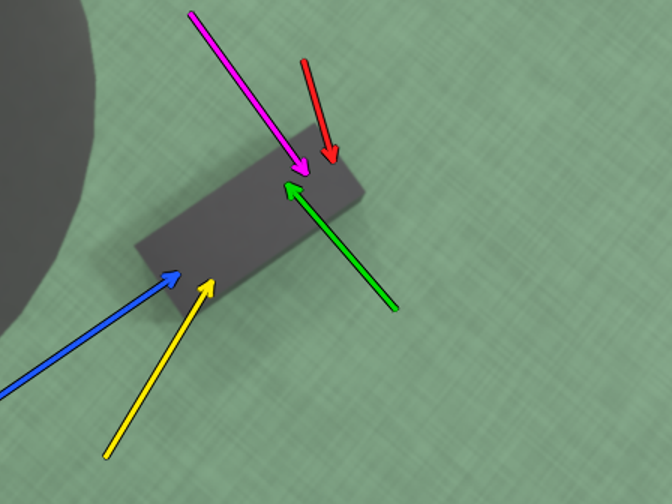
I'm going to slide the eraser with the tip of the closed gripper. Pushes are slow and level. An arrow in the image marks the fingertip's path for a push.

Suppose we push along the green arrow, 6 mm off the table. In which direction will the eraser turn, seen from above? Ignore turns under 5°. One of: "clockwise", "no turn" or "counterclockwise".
counterclockwise
